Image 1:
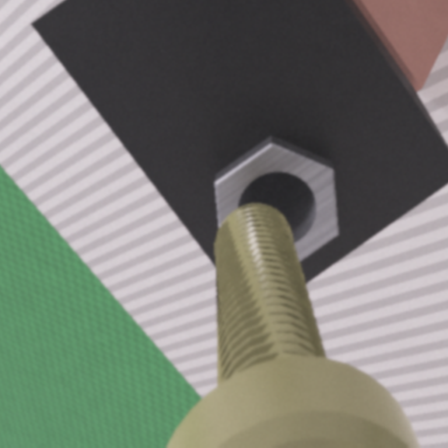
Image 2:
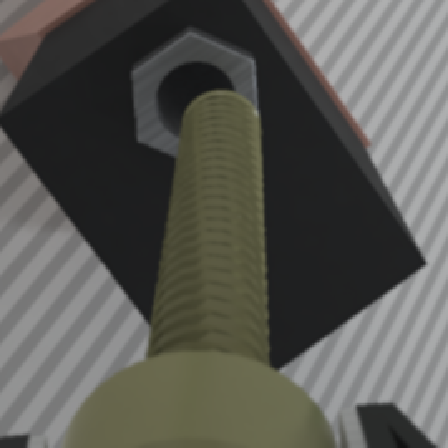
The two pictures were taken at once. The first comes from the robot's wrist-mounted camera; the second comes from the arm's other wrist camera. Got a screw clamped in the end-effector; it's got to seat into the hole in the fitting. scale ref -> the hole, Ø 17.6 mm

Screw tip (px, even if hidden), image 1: (253, 240)
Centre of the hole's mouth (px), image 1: (277, 209)
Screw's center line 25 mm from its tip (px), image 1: (262, 300)
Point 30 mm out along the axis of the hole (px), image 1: (278, 290)
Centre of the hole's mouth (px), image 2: (195, 101)
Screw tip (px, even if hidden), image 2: (221, 124)
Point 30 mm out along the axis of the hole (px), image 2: (199, 168)
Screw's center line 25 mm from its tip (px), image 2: (216, 205)
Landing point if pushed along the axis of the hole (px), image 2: (218, 100)
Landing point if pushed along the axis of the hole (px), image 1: (255, 211)
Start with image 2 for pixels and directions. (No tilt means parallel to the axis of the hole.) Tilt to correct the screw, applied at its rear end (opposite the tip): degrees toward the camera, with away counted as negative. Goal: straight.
6°
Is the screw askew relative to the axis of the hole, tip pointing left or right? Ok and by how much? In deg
5 degrees right
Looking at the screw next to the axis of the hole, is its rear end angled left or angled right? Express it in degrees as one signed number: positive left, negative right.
+5
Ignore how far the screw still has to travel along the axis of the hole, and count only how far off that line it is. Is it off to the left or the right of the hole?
right
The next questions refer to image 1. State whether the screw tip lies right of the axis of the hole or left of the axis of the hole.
Left
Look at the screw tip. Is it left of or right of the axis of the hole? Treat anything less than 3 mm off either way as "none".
Left
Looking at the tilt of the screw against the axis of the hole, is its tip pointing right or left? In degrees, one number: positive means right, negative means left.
-5
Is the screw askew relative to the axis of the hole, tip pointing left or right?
Left
